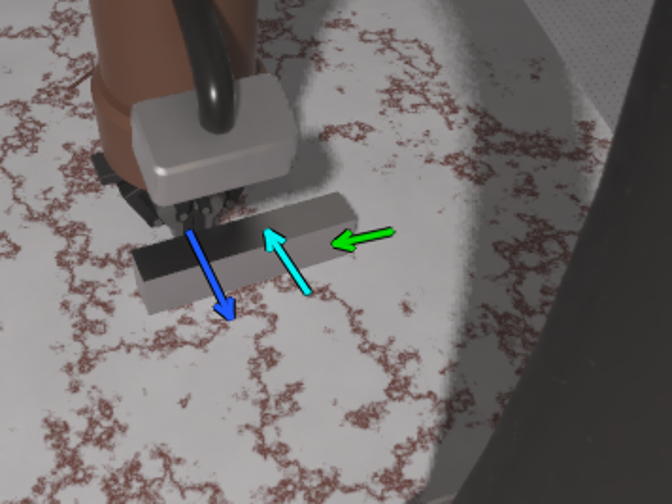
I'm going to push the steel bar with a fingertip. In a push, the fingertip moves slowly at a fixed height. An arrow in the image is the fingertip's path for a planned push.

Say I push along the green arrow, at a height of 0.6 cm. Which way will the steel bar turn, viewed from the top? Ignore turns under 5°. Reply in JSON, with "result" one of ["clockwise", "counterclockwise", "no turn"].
{"result": "no turn"}

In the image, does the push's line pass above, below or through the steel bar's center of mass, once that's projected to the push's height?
Through it

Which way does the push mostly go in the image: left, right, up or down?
left

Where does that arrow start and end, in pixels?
From (391, 231) to (335, 243)
